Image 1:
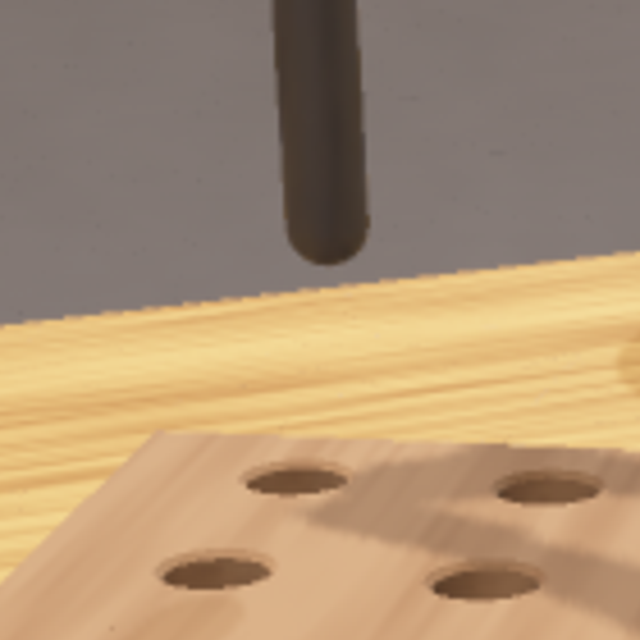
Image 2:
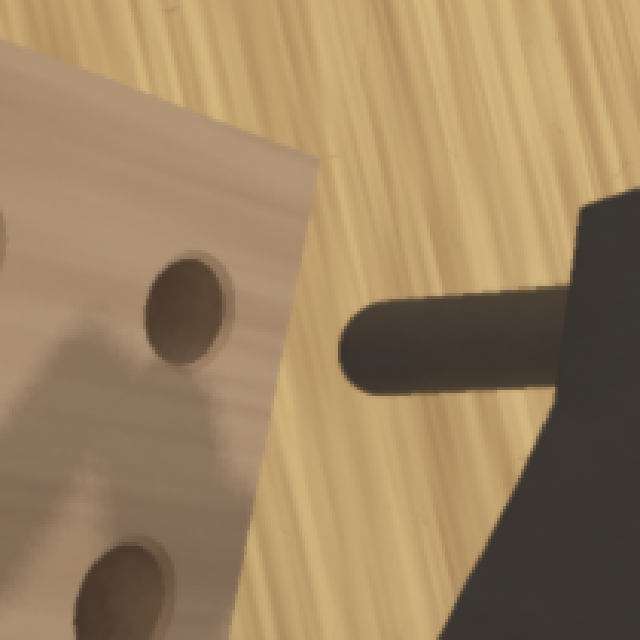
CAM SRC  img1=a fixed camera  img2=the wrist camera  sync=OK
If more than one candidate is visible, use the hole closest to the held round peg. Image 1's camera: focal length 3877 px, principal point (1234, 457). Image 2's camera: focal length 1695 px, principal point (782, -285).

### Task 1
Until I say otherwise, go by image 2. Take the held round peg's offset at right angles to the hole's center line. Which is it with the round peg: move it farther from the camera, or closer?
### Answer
Move it farther from the camera, 1.7 mm.
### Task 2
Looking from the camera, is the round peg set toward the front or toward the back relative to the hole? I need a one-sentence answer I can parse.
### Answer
It is set toward the front.
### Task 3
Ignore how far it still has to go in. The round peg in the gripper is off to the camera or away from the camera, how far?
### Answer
To the camera, 1.7 mm.
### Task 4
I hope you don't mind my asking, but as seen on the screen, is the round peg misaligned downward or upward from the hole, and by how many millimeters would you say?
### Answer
Downward, 4.4 mm
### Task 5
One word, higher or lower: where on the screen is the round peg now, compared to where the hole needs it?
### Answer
lower
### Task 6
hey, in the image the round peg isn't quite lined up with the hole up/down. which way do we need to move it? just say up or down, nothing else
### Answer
up
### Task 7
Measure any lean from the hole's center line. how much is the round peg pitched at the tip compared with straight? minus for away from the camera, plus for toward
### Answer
+3°
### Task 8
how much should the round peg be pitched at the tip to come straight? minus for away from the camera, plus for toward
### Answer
-3°
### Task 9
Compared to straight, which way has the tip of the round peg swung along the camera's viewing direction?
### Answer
Toward the camera
